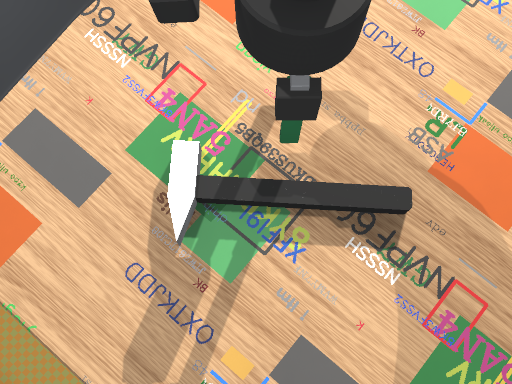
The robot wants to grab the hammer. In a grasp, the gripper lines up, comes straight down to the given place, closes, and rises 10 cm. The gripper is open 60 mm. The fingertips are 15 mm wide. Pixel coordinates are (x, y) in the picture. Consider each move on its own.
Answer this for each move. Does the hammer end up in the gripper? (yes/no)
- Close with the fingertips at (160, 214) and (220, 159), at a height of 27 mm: no
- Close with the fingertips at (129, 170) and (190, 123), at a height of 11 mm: no
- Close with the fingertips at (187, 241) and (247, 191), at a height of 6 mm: no
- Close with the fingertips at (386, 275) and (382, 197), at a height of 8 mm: no
